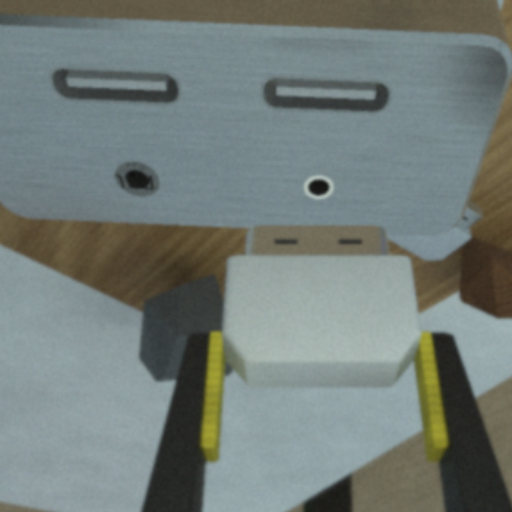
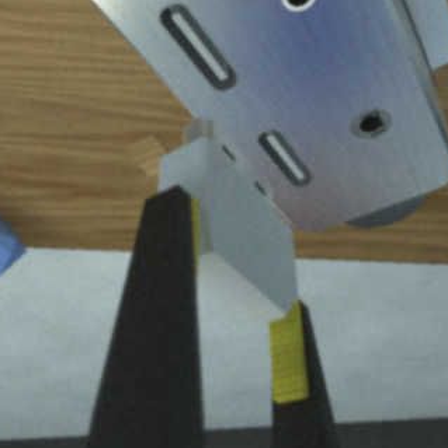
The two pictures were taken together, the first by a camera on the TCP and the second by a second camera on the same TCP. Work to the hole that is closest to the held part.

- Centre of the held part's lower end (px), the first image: (316, 237)
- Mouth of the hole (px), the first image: (325, 95)
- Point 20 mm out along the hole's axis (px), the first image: (325, 149)
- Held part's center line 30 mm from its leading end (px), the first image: (320, 354)
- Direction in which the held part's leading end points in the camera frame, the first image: [0.00, -0.84, 0.55]
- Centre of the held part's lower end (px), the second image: (230, 162)
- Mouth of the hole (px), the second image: (201, 50)
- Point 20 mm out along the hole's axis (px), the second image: (202, 103)
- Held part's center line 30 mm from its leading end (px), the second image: (233, 273)
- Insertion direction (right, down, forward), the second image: [-0.02, -0.85, 0.52]
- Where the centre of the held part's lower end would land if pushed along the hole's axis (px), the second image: (223, 42)
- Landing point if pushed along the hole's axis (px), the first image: (319, 117)

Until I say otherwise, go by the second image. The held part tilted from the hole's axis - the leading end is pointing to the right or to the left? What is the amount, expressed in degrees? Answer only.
Right, 1 degree

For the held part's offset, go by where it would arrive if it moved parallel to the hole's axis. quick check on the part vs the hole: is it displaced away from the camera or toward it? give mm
toward the camera, 2.0 mm

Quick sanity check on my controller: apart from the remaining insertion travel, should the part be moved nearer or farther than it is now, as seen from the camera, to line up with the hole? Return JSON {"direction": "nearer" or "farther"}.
{"direction": "farther"}

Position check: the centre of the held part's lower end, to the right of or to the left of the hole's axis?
Right

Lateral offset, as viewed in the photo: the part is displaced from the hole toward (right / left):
Right
